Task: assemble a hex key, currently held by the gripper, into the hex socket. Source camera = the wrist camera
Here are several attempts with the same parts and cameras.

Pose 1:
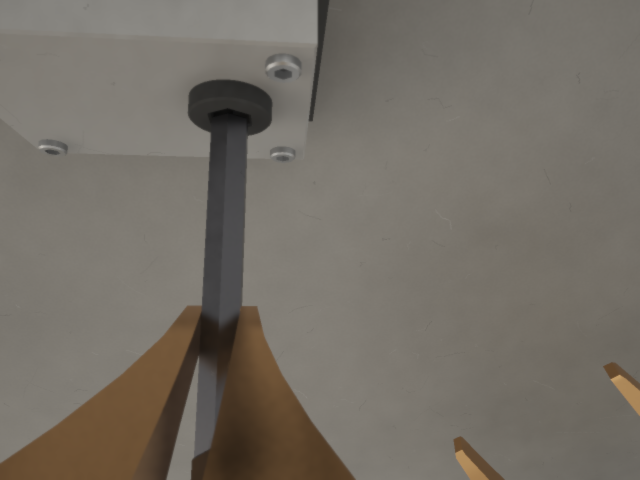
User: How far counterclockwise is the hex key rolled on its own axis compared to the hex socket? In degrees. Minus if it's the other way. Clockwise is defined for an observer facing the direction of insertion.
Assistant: 0
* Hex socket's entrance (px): (230, 119)

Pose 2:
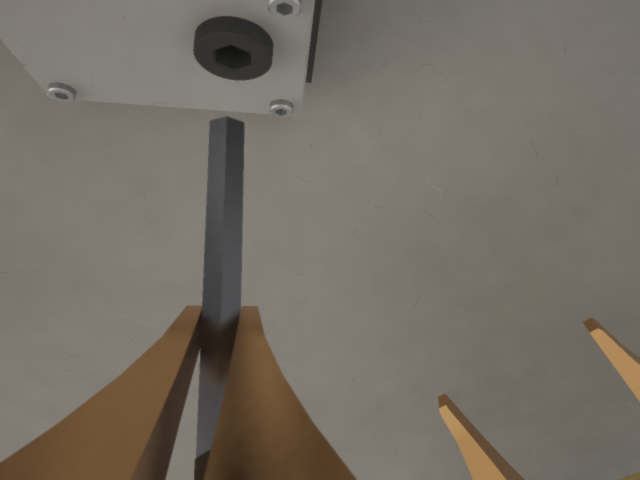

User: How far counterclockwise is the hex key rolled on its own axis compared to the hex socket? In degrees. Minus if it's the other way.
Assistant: -3
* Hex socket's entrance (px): (233, 59)

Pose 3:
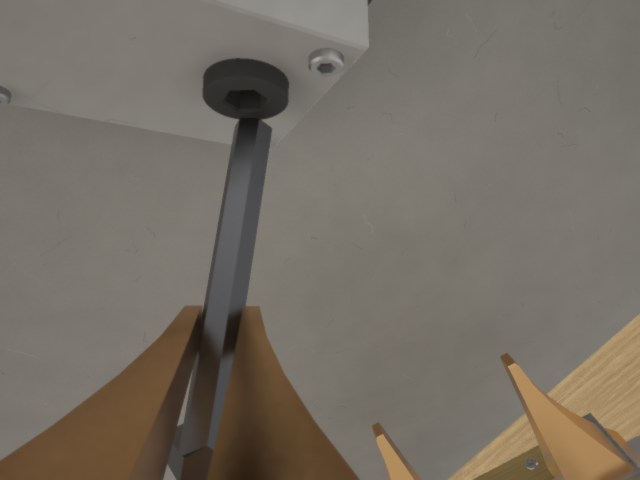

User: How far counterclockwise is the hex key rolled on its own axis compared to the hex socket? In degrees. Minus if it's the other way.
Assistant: +2
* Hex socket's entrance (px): (245, 101)

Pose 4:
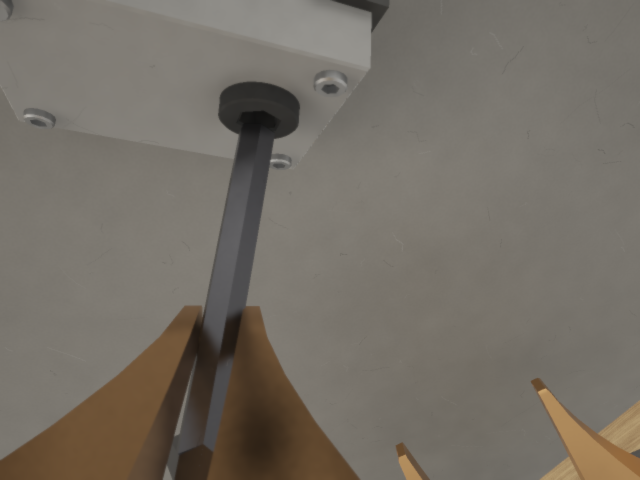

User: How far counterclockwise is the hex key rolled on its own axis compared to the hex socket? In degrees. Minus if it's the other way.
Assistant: -1
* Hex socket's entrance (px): (258, 121)

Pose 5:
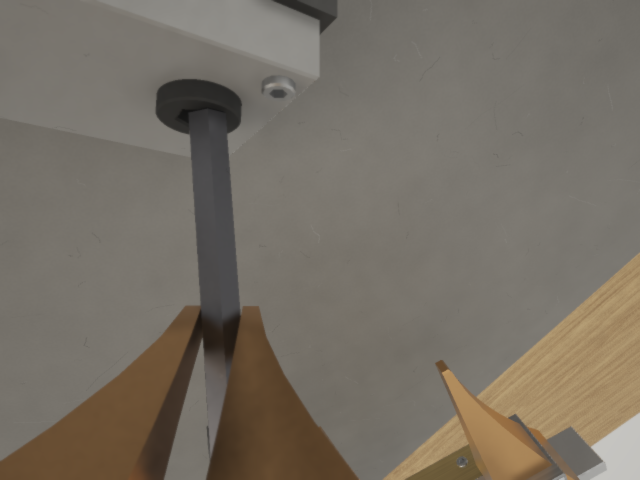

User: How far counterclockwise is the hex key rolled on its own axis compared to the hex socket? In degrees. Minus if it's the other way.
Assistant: +18
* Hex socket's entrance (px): (198, 119)
